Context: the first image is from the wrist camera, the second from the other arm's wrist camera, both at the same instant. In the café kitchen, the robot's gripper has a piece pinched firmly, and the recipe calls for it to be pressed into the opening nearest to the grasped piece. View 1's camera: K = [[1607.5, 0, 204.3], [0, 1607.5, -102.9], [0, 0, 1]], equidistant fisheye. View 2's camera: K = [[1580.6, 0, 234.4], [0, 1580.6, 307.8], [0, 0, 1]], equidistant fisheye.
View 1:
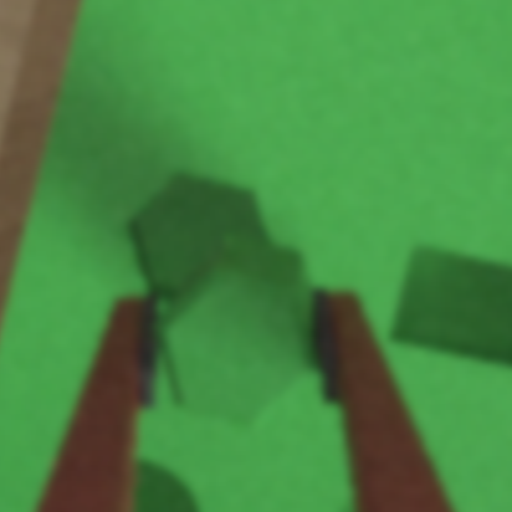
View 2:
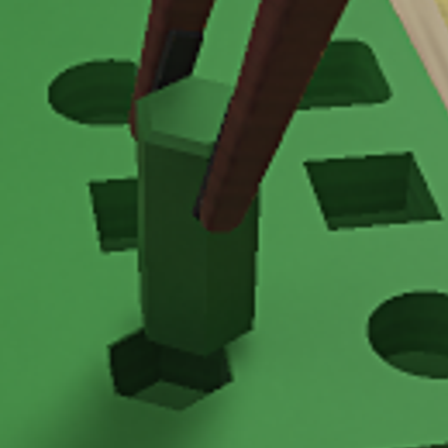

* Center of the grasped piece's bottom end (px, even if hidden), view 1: [252, 298]
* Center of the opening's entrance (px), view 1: [200, 244]
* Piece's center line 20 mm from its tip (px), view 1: [243, 327]
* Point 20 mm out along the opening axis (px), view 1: [192, 268]
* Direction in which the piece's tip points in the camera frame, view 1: [0.08, 0.10, 0.99]
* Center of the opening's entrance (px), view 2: [169, 363]
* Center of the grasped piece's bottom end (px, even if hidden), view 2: [195, 319]
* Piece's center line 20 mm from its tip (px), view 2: [197, 198]
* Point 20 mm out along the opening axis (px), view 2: [168, 237]
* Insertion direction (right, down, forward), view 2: [-0.02, 0.75, 0.66]
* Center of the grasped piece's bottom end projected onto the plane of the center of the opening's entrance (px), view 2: [195, 321]
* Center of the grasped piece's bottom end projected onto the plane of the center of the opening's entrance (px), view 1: [252, 298]
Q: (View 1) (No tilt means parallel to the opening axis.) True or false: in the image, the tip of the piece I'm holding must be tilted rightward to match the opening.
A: False
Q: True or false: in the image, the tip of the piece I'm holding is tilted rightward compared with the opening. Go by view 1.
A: True
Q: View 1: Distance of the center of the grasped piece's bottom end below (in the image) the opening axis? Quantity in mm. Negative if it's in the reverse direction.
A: 6.1
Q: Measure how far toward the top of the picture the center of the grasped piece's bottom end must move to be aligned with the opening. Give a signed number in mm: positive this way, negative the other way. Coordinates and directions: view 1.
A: 6.1
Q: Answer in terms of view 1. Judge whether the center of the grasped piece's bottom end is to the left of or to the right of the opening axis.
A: Right
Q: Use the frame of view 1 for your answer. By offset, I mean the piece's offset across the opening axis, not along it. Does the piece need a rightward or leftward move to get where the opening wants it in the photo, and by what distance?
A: Leftward, 5.9 mm
